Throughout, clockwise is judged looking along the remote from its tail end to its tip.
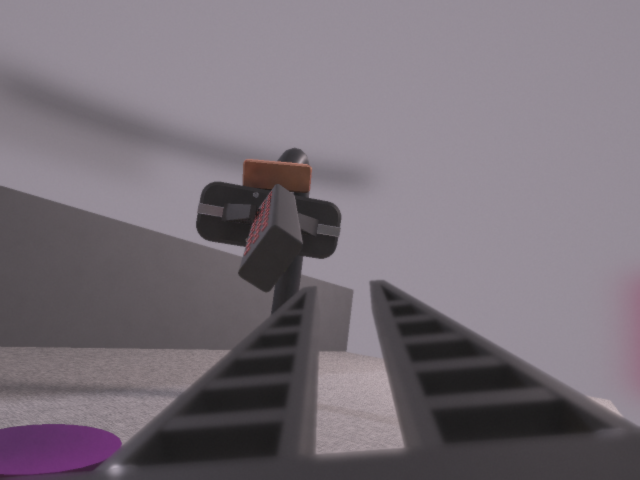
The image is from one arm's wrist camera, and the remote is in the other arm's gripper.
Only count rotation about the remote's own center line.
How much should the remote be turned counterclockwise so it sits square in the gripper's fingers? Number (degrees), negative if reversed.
-25.4
